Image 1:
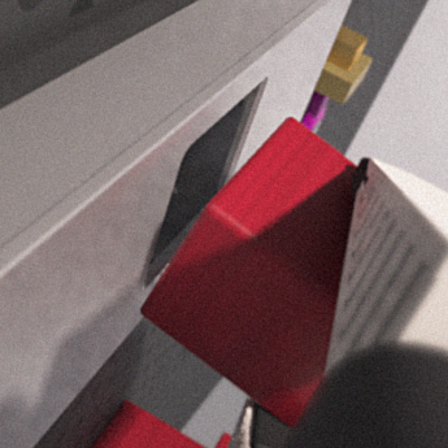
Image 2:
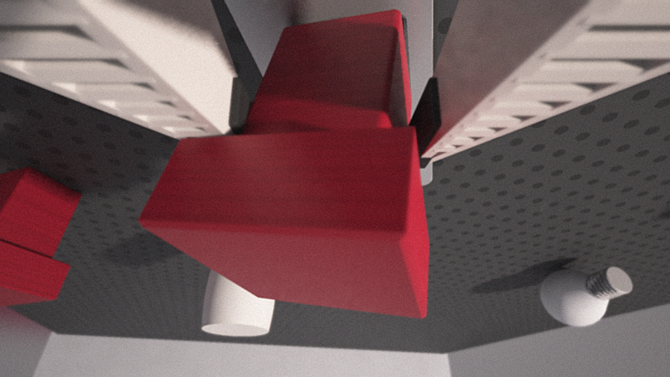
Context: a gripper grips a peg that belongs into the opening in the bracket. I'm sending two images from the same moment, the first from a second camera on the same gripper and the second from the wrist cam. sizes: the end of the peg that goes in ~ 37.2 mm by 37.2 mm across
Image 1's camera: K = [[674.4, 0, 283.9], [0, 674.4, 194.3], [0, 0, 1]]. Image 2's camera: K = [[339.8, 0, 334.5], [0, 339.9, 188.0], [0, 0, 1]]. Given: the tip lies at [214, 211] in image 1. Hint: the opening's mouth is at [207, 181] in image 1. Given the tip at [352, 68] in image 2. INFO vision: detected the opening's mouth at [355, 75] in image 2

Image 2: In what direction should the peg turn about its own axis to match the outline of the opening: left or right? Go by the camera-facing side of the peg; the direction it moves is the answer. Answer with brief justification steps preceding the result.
Across its tip, its midline runs from [304, 73] to [405, 62]
Matched to the opening, that would run from [303, 72] to [405, 64]
So it's rolled about 3° left
Final answer: right
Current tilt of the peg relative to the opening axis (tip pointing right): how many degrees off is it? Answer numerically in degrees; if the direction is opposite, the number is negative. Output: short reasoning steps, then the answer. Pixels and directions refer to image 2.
Tip at [352, 68]
50 mm back along its center line: [323, 193]
If it were straight, that would be at [357, 192]
The difference has a component of 34.4 px left
At about 3.79 px/mm, that's 34.4 / 3.79 = 9.1 mm
Its rear end leans asin(9.1 / 50) = 10° that way, so its tip points right
Final answer: 10
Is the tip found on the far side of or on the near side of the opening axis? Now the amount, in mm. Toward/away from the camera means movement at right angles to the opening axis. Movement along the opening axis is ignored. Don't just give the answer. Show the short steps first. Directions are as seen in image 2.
Image 2: tip at [352, 68], opening at [355, 75]
Image 1: tip at [214, 211], opening at [207, 181]
Let g be the gap along the axis, d the offset away from image 2's camera, and s the offset to the right in image 2
s ≈ -1.0 mm
In image 2 it looks -2.3 mm out along the axis: 0.62 g + 0.78 d = -2.3
In image 1 it looks 4.4 mm out along the axis: 0.98 g + 0.19 d - 0.11 s = 4.4
Solving: g = 5.9 mm, d = -7.6 mm
Final answer: near side, 7.6 mm
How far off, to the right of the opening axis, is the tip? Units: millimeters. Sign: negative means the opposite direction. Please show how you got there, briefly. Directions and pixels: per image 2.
Tip at [352, 68], opening at [355, 75]
Gap along the axis ≈ 5.8 mm
Pushed straight in, it lands at [351, 57]
Its miss has a component of 2.8 px left
Scale that way ≈ 2.79 px/mm
Offset = 2.8 / 2.79 = 1.0 mm
Final answer: -1.0
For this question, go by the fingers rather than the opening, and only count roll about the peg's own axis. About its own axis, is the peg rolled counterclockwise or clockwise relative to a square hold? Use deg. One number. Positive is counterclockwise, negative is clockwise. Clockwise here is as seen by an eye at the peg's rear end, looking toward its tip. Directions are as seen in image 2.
16
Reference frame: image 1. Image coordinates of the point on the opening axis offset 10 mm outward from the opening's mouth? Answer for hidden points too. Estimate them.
[247, 203]
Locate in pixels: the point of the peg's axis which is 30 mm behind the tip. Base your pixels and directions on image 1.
[330, 299]
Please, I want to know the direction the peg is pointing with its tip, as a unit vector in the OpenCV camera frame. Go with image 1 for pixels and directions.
[-0.80, -0.60, 0.00]
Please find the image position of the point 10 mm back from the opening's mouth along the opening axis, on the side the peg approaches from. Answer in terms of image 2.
[356, 93]
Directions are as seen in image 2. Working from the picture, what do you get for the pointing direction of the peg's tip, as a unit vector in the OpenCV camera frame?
[0.18, -0.84, 0.50]
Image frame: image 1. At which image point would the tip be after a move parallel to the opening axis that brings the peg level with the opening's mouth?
[190, 198]
